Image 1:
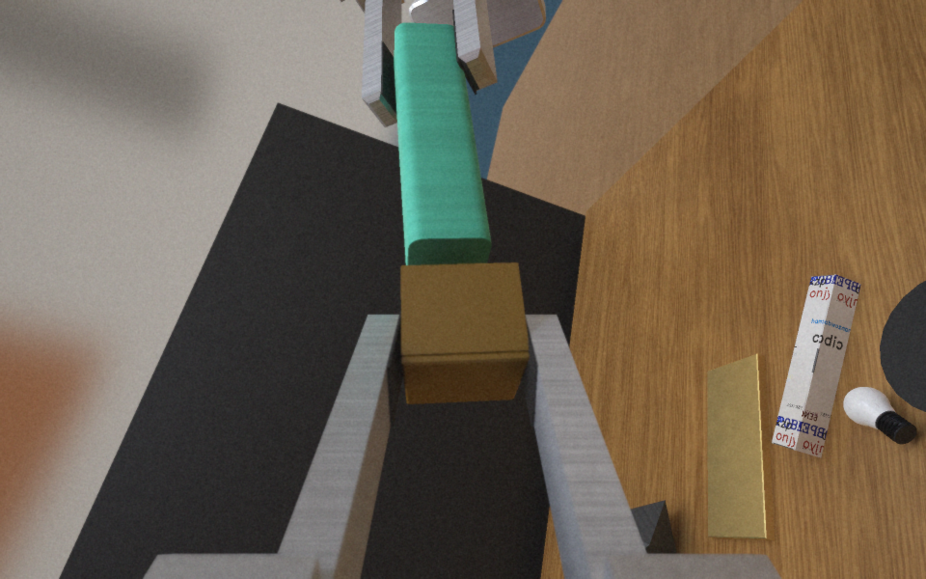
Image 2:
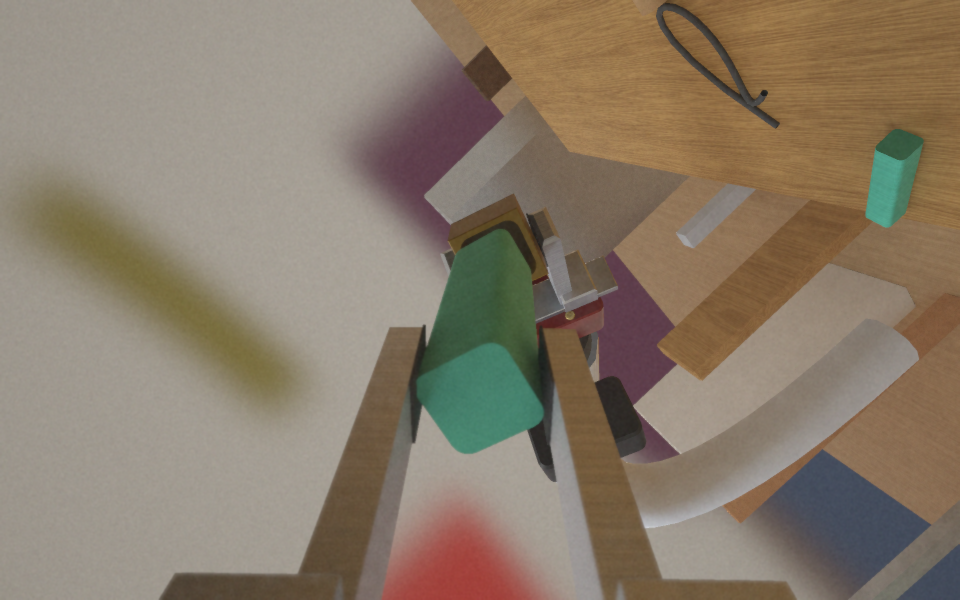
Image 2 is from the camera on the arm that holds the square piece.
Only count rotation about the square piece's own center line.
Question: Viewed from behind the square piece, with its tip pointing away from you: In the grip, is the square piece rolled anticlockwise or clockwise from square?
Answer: anticlockwise
